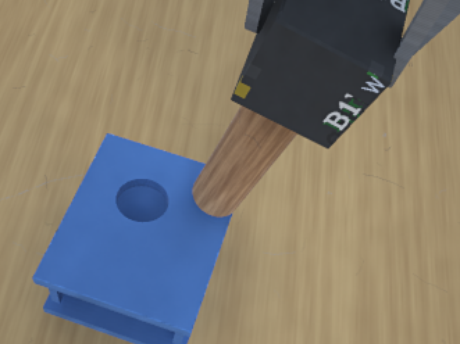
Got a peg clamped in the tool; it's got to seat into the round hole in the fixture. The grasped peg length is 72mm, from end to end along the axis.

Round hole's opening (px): (142, 199)
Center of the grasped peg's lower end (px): (215, 194)
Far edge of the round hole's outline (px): (146, 179)
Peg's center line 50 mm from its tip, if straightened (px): (252, 67)
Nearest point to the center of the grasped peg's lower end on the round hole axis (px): (142, 195)
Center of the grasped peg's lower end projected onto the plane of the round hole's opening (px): (214, 199)
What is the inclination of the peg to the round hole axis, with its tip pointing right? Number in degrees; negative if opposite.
-12
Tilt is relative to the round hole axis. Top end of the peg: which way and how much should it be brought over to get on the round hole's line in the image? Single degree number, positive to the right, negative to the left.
-12°
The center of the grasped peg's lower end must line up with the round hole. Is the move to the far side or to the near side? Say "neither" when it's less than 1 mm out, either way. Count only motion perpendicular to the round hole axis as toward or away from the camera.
Near side
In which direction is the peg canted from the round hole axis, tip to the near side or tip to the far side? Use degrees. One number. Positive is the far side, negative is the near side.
4
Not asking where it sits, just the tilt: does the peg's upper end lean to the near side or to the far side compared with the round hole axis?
Near side
